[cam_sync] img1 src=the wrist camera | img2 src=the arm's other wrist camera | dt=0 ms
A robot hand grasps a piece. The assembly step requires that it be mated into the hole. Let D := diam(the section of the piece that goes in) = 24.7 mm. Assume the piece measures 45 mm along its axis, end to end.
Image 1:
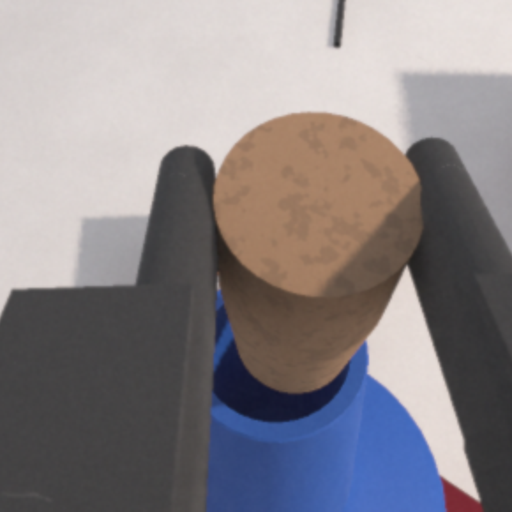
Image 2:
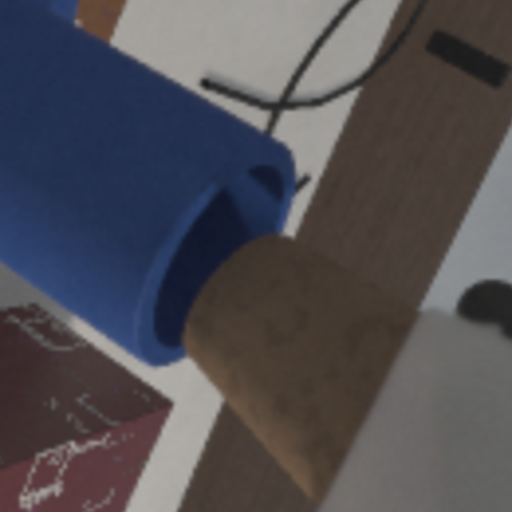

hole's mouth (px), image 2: (221, 258)
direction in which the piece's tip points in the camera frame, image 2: [-0.74, -0.57, 0.36]
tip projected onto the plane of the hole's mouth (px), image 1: (292, 350)
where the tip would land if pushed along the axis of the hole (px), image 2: (211, 279)
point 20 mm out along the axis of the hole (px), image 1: (275, 282)

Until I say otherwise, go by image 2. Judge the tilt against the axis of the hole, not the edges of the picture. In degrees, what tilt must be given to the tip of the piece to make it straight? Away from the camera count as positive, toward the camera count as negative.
-8°

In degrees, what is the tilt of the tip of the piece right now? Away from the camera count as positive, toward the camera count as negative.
+8°
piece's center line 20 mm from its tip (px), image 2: (363, 399)
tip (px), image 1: (293, 335)
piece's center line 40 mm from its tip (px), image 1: (315, 218)
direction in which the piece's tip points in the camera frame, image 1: [-0.03, 0.60, 0.80]
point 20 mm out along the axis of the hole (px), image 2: (357, 344)
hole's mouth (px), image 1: (275, 350)

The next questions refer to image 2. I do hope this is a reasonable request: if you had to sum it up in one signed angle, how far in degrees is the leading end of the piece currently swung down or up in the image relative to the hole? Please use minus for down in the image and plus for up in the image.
+6°
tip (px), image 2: (242, 299)

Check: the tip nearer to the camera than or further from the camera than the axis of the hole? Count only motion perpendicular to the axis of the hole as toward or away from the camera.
further

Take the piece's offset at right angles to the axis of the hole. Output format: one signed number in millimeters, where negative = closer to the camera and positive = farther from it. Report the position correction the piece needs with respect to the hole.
-1.0
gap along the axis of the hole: 4.9 mm
